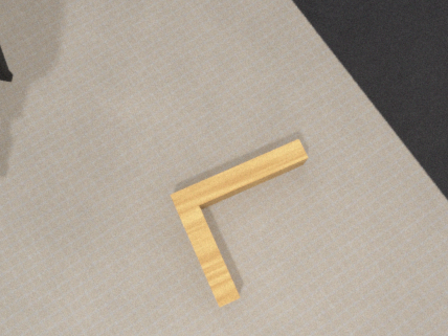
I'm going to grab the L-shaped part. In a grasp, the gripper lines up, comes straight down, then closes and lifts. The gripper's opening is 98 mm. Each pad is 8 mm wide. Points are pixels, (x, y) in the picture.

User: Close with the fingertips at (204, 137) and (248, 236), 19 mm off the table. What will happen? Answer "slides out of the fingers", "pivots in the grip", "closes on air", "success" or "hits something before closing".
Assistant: success
